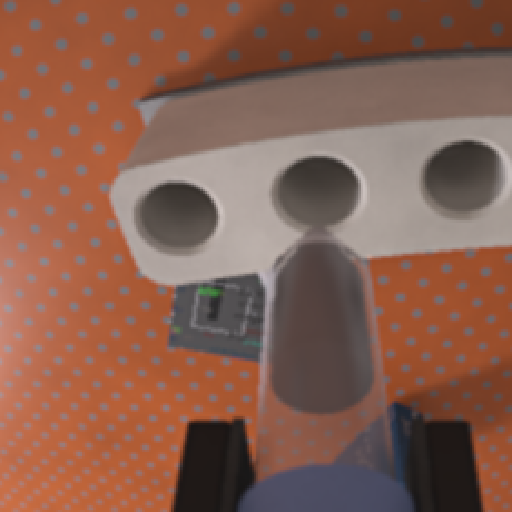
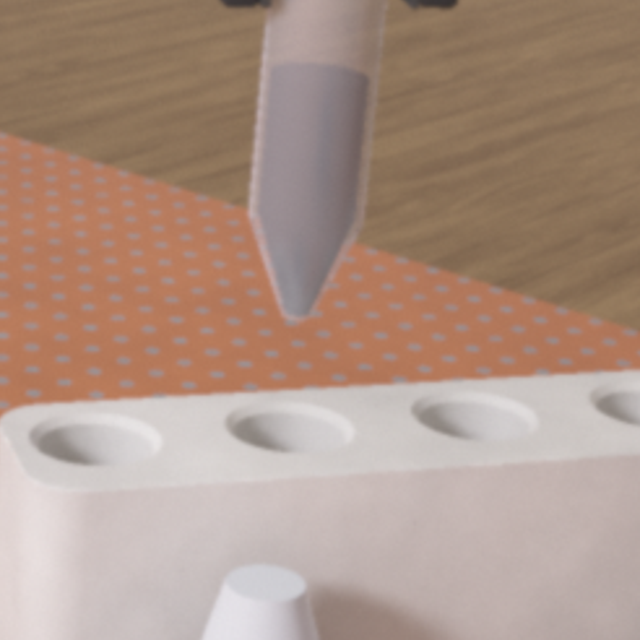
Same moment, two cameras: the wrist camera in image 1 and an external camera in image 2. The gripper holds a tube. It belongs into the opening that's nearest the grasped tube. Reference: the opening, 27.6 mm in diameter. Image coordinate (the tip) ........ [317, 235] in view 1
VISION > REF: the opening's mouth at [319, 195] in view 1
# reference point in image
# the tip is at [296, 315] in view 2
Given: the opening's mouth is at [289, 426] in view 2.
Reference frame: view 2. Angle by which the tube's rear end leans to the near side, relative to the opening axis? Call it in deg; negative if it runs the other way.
-1

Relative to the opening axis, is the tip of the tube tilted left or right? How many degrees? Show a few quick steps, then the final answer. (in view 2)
Tip at [296, 315]
50 mm back along its center line: [316, 113]
If it were straight, that would be at [311, 113]
The difference has a component of 4.4 px right
At about 4.31 px/mm, that's 4.4 / 4.31 = 1.0 mm
Its rear end leans asin(1.0 / 50) = 1° that way, so its tip points left
Answer: Left, 1°

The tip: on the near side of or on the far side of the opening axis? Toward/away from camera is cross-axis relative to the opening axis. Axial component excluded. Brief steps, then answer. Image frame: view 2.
View 2: tip at [296, 315], opening at [289, 426]
View 1: tip at [317, 235], opening at [319, 195]
Let g be the gap along the axis, d the offset away from view 2's camera, and s the offset to the right in view 2
s ≈ -0.5 mm
In view 2 it looks 26.4 mm out along the axis: 0.92 g + 0.39 d = 26.4
In view 1 it looks 11.9 mm out along the axis: 0.48 g - 0.86 d + 0.16 s = 11.9
Solving: g = 28.0 mm, d = 1.7 mm
Answer: Far side
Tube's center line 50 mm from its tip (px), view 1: [321, 351]
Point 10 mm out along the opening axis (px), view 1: [318, 210]
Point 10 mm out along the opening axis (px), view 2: [292, 388]
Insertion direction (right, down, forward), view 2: [-0.06, 0.95, 0.32]
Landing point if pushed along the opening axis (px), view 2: [287, 424]
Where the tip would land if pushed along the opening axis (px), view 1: [318, 190]

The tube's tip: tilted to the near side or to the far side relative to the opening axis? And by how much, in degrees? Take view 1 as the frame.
Far side, 1°

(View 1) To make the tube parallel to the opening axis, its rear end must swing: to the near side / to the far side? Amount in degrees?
Far side, 1°
